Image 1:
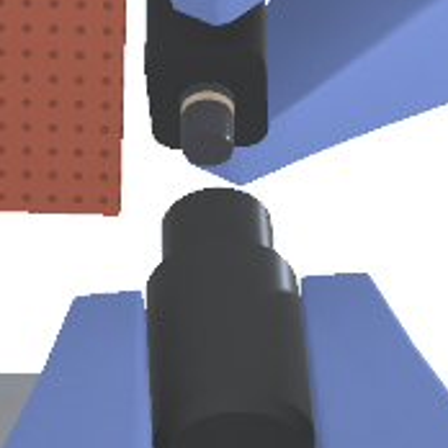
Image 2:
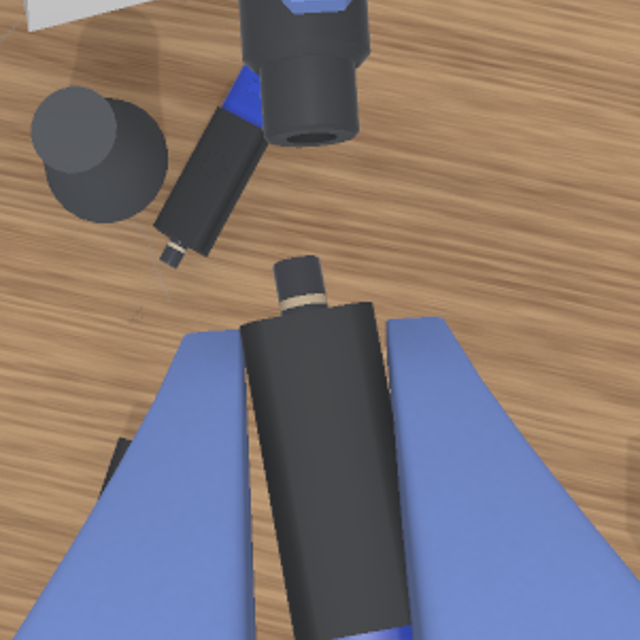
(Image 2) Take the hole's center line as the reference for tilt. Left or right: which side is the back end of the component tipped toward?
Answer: Right
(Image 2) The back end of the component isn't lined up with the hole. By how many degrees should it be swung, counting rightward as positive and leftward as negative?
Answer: -6.5°
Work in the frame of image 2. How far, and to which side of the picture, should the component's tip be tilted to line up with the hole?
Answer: 6.5° to the right
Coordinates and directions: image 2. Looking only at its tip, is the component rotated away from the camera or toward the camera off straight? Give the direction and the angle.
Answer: Away from the camera, 3.4°
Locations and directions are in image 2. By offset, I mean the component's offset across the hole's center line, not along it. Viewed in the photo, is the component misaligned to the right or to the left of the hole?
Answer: Left
